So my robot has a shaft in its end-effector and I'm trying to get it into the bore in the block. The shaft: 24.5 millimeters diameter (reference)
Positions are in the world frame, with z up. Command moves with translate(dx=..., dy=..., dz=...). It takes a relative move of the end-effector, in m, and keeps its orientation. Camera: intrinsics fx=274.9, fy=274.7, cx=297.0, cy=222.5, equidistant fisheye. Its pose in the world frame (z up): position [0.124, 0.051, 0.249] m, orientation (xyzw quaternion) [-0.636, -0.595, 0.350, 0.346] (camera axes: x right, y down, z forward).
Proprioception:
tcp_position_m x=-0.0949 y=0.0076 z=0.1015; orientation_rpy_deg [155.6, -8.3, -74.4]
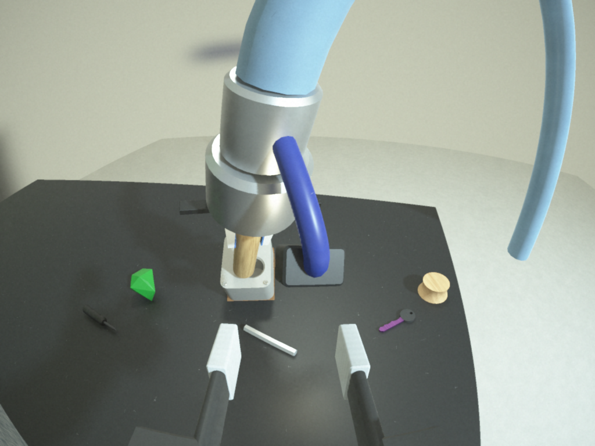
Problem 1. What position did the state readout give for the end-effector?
x=-0.0949 y=0.0076 z=0.1015
